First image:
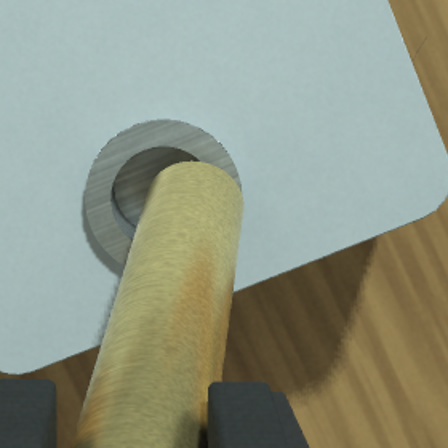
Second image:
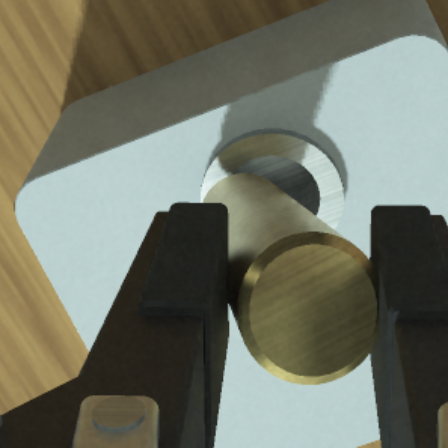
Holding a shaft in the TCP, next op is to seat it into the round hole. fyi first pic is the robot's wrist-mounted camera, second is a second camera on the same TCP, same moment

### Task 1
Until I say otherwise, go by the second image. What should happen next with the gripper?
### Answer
Tilt the shaft's tail end 7° left and 22° away from the camera, pivoting on its tip. Move the shaft 5.8 mm right and 0.9 mm towards the camera. Then slide it straight in.
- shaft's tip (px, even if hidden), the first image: [195, 201]
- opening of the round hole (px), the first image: [163, 198]
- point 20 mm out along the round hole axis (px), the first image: [164, 215]
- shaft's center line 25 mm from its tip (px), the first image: [179, 276]
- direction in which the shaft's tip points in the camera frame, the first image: [0.18, -0.46, 0.87]
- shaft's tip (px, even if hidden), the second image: [243, 216]
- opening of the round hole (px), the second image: [272, 199]
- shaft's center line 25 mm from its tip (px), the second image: [256, 234]
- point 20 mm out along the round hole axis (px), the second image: [270, 250]
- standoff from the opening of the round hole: 6.3 mm
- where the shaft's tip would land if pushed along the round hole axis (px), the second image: [244, 201]
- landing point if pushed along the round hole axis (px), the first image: [194, 196]
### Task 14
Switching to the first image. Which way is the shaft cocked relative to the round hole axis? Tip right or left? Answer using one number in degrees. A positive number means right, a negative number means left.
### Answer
8
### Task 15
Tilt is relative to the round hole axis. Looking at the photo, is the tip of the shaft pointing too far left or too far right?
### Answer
It's pointing too far right.
